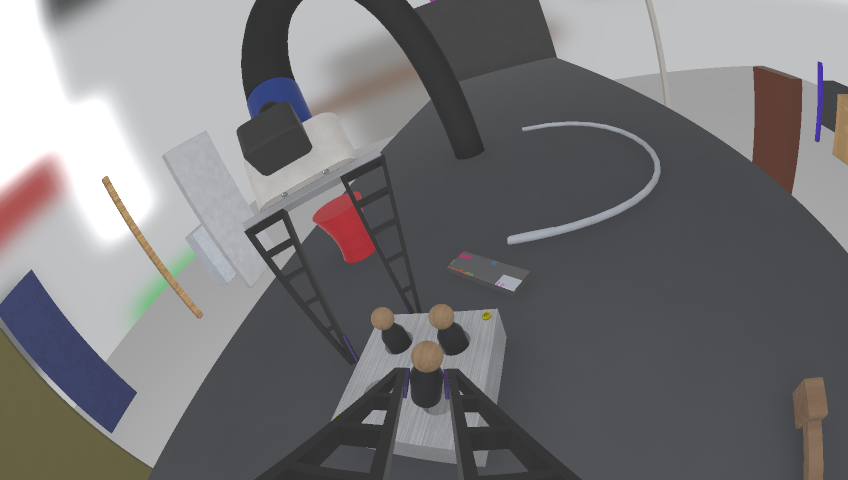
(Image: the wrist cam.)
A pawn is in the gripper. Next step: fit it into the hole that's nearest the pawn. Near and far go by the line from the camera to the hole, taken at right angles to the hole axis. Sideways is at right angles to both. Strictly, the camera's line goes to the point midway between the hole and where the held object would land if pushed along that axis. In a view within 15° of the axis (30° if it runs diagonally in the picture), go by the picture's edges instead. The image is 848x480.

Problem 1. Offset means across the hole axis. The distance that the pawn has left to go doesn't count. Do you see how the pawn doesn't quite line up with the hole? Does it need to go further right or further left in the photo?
It needs to go further right.
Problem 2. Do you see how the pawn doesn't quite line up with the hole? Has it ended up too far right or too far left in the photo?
It's ended up too far left.
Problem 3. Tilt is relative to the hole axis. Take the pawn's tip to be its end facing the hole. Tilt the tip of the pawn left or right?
Right
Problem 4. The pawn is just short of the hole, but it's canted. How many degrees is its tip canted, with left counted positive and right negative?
+17.9°
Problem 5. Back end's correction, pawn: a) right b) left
b
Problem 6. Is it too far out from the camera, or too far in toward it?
Too far out from the camera, 2.3 mm.
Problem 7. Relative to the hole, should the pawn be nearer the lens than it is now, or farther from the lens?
Nearer
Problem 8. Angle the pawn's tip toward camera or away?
toward
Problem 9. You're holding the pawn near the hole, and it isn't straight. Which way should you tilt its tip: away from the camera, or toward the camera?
toward
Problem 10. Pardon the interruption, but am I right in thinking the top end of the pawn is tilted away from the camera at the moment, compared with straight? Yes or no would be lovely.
No
